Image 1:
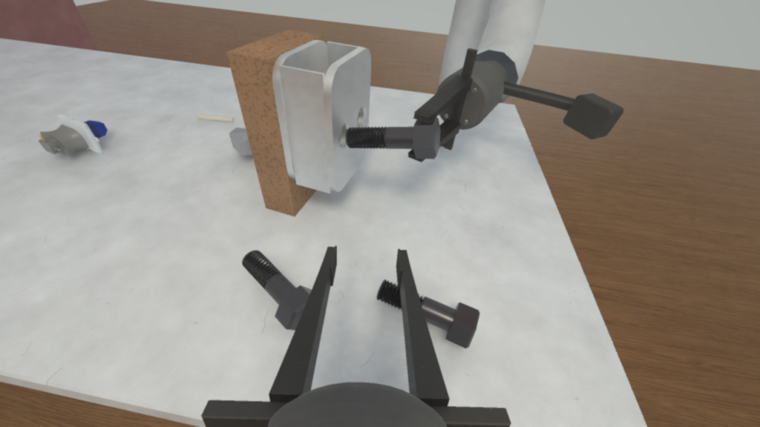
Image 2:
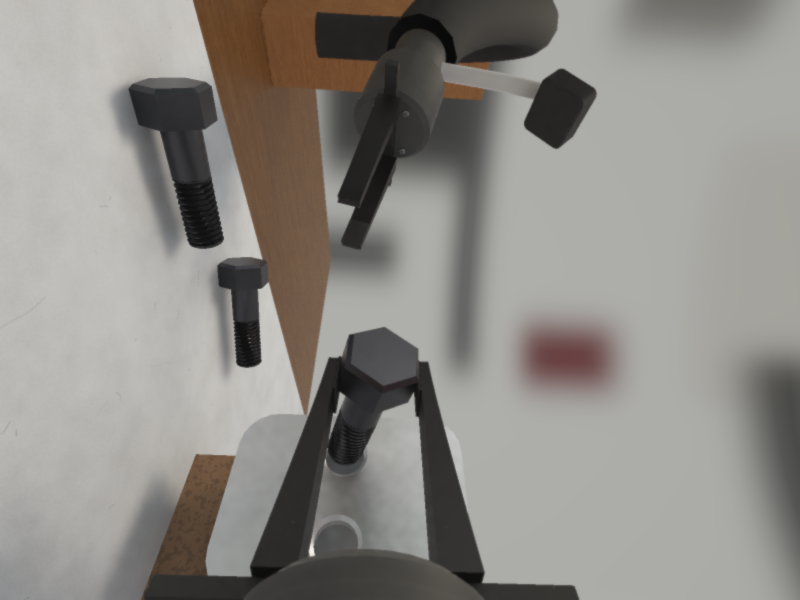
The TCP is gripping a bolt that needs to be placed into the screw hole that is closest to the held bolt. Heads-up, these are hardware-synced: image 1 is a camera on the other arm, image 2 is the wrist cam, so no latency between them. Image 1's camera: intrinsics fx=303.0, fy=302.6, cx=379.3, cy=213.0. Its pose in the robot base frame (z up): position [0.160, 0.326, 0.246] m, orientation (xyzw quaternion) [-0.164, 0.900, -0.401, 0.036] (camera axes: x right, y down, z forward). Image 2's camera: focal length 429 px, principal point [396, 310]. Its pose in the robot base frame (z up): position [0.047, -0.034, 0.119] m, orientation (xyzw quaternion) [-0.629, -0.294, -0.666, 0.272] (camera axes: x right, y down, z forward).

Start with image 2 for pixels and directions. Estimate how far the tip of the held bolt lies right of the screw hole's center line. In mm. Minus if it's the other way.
0
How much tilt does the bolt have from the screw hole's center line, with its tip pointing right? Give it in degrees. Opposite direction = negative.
-13
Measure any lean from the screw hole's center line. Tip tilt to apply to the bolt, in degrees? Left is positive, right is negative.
-13°
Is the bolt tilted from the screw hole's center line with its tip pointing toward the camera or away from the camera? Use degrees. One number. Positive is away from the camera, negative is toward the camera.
3
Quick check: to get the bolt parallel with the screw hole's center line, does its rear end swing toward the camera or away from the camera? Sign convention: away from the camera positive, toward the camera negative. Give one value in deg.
3
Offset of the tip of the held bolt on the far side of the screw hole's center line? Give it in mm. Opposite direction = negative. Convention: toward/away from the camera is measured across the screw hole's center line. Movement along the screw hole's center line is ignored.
0
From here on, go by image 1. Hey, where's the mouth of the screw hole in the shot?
[344, 136]
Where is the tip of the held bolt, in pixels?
[349, 137]
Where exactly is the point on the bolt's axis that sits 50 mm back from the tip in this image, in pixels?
[400, 137]
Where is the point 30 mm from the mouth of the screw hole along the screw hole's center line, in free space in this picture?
[374, 143]
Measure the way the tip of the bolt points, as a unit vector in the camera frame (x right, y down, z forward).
[-0.94, -0.08, 0.33]
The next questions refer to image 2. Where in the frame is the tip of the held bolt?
[344, 449]
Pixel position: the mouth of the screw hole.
[344, 454]
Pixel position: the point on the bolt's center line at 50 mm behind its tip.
[366, 398]
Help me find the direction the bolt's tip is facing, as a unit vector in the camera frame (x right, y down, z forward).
[-0.28, 0.69, 0.67]
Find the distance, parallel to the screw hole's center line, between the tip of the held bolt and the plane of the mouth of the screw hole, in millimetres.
6 mm
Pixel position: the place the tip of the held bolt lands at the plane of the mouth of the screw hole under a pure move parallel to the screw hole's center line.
[345, 454]
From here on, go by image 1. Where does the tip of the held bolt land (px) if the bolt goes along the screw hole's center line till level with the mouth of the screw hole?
[344, 136]
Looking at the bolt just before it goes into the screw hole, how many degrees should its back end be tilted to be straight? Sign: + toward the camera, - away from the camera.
-6°
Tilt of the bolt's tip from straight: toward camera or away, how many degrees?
Away, 6°
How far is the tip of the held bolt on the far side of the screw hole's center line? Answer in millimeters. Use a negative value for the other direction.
0
